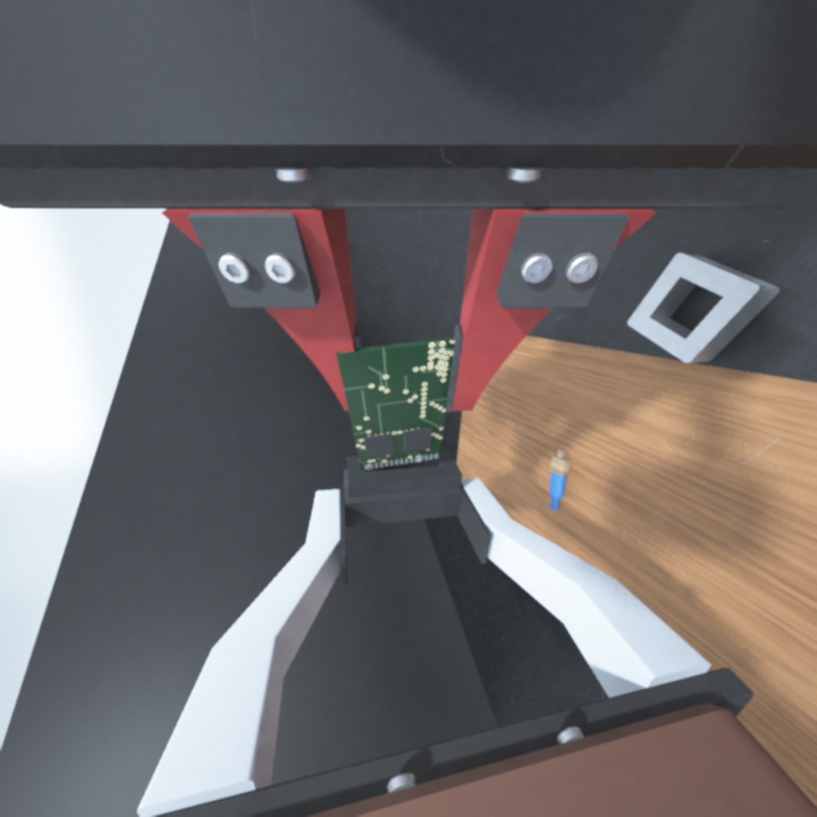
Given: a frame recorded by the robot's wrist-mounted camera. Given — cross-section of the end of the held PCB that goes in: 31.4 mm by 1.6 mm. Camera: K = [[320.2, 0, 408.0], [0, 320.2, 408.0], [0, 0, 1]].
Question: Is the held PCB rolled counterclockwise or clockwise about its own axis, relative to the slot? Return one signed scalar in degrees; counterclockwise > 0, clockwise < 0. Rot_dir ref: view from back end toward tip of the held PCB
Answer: 0
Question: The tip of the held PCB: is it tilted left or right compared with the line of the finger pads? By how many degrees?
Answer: 0°
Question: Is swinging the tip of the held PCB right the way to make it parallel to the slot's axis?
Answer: No
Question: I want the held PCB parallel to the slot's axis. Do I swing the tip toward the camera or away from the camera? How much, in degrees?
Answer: Toward, 19°
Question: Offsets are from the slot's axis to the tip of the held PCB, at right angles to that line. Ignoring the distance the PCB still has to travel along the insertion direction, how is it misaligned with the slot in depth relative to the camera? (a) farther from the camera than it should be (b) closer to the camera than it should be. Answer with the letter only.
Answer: b
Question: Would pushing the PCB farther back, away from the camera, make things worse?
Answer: No
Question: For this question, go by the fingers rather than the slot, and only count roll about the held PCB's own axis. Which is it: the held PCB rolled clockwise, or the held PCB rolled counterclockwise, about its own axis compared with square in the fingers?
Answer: Counterclockwise
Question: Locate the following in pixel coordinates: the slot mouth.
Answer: (403, 465)
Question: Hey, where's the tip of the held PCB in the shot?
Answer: (400, 462)
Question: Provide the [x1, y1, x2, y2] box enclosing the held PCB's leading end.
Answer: [361, 455, 439, 470]
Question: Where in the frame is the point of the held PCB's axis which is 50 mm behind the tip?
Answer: (397, 370)
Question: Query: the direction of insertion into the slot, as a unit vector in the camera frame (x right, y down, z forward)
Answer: [-0.08, 0.86, 0.50]
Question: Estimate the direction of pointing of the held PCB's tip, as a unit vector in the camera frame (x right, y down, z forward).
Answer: [0.00, 0.65, 0.76]
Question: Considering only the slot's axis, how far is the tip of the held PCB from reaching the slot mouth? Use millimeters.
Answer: 5 mm
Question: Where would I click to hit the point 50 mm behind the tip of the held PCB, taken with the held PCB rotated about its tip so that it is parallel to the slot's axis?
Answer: (411, 342)
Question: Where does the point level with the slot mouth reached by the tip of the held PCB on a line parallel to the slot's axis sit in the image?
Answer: (399, 472)
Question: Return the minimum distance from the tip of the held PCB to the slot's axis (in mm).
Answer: 5 mm
